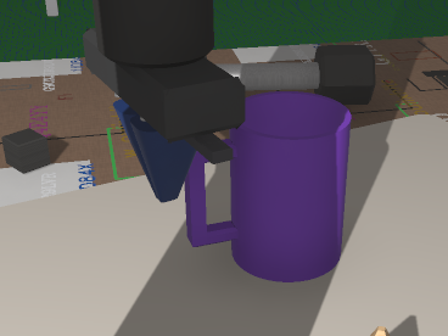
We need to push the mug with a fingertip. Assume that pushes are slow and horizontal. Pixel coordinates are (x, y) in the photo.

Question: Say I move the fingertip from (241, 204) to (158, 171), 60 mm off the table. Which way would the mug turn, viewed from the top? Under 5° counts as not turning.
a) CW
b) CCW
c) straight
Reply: a
